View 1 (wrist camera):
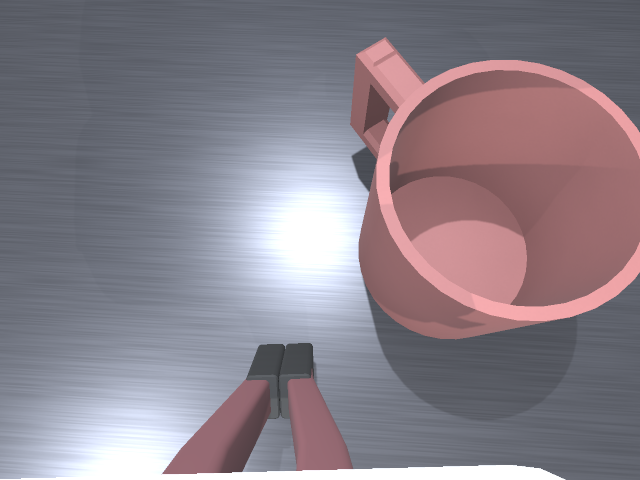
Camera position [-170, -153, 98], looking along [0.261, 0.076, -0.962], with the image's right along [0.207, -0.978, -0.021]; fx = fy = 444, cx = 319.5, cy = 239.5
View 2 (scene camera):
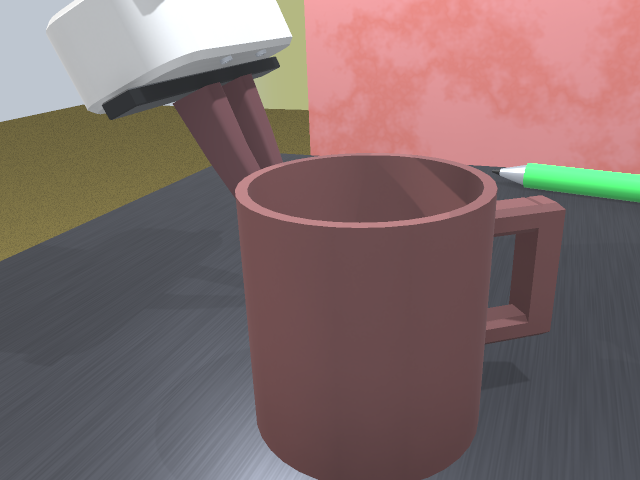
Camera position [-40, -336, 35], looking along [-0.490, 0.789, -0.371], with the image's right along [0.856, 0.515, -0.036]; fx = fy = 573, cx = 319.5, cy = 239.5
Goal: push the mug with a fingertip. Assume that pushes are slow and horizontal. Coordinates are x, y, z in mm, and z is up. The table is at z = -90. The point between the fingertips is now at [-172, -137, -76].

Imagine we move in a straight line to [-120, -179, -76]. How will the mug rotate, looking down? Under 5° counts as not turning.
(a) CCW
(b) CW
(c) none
c
